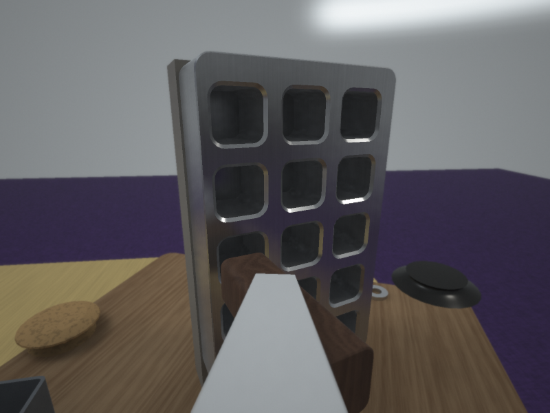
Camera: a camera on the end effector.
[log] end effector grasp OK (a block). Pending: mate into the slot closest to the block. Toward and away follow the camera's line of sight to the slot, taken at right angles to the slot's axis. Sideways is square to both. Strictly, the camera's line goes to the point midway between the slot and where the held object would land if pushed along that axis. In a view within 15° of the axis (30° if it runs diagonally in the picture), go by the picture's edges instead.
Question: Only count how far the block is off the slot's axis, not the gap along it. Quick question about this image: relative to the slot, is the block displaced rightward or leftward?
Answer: It's displaced leftward.

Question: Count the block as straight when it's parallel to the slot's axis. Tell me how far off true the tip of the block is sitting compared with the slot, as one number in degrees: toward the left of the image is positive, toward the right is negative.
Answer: 2°

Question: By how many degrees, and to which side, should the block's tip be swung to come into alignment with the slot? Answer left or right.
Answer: 2 degrees, right

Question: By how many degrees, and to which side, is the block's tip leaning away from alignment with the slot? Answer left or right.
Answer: 2 degrees, left
